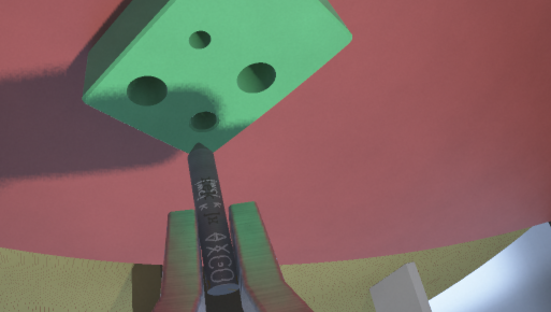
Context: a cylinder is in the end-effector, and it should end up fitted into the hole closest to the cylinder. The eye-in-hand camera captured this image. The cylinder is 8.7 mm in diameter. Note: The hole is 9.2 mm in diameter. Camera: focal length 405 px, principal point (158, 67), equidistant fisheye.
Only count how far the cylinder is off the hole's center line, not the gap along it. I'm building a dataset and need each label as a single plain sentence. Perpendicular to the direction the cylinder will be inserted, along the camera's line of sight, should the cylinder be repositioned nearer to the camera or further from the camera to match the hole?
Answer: It should be repositioned nearer to the camera.
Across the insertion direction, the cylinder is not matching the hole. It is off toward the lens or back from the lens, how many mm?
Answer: Back from the lens, 3 mm.
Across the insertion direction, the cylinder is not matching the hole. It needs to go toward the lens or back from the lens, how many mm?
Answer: Toward the lens, 3 mm.
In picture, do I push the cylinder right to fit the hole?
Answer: Yes
